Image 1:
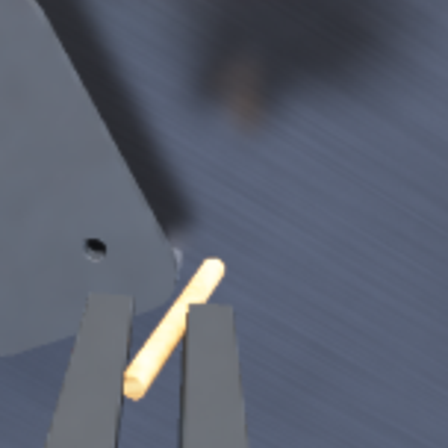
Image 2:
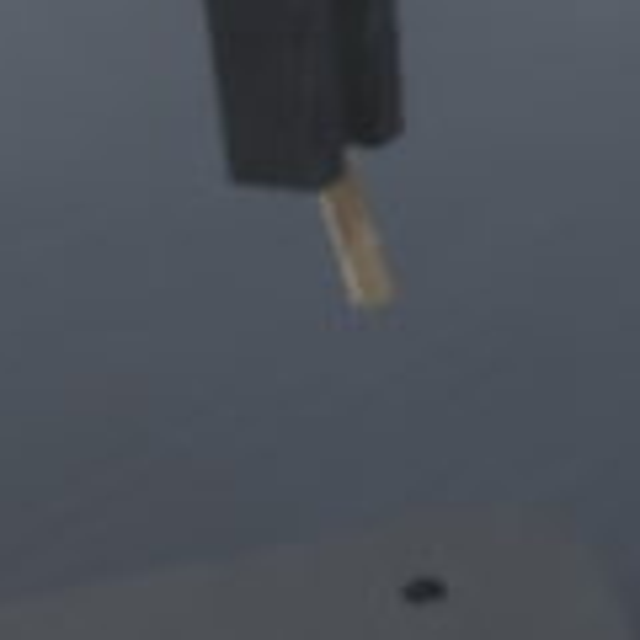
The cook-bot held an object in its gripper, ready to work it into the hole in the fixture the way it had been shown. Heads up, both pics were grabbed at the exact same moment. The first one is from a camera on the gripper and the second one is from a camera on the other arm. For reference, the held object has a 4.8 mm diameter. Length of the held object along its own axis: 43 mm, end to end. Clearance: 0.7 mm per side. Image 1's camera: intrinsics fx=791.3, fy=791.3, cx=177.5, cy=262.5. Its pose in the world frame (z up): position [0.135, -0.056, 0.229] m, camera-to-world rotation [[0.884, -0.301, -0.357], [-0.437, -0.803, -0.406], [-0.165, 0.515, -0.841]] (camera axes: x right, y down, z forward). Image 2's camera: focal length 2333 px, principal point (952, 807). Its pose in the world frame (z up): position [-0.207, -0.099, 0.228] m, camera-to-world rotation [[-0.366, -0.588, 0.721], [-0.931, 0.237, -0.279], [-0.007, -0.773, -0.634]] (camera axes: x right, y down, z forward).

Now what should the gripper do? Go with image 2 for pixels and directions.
Swing the object's tail end 6° to the right and 10° away from the viewer, pivoting on its leading end. Move the object 35 mm toward the viewer. Then push it straight in.
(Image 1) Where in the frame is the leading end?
(213, 268)
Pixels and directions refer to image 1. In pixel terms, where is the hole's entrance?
(94, 249)
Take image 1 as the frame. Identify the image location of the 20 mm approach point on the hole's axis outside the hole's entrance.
(72, 292)
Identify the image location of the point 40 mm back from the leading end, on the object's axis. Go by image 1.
(140, 375)
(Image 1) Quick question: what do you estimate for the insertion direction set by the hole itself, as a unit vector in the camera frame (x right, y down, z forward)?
[0.16, -0.52, 0.84]
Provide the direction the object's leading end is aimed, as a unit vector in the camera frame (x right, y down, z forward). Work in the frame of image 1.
[0.36, -0.46, 0.82]
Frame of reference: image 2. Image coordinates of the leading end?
(372, 294)
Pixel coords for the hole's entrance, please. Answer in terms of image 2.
(426, 590)
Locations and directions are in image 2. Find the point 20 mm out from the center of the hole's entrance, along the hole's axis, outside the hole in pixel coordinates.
(401, 453)
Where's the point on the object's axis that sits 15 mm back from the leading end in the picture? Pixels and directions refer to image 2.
(342, 198)
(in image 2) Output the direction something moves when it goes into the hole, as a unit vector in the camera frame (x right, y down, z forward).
[0.01, 0.77, 0.63]
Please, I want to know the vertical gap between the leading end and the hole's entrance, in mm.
24 mm
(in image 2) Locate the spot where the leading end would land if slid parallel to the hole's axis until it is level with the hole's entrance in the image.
(401, 451)
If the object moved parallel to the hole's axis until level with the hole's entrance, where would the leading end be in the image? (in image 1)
(226, 216)
